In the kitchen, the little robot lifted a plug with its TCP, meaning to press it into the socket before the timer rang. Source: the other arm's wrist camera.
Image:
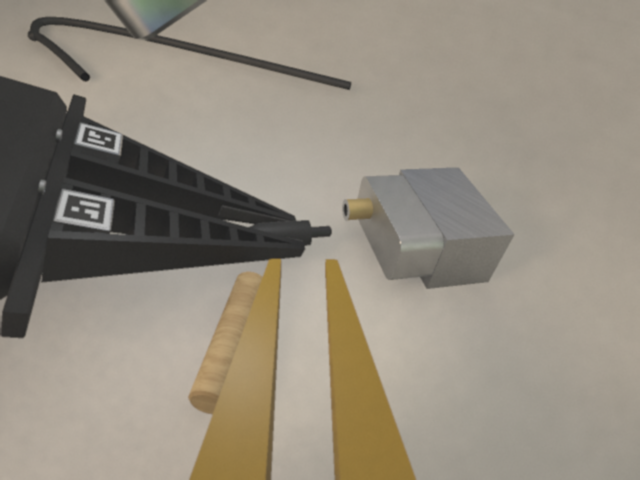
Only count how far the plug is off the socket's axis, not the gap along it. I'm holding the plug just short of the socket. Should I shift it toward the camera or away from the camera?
I should shift it toward the camera.
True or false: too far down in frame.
True
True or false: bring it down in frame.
False
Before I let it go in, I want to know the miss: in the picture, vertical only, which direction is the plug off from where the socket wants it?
Down
